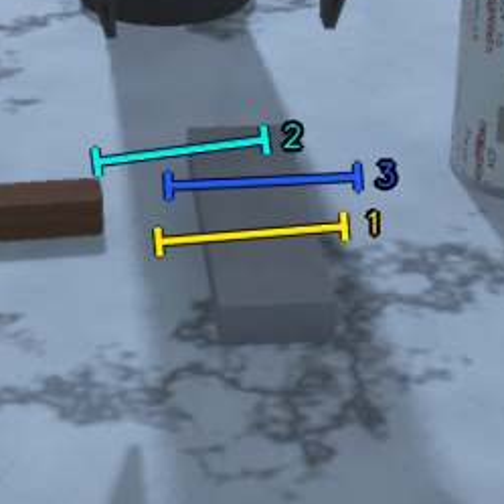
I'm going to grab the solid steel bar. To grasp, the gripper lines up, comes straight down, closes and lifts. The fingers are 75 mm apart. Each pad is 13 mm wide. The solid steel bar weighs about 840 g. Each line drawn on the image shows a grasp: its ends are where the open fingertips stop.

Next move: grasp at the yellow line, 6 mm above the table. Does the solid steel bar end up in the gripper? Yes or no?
Yes
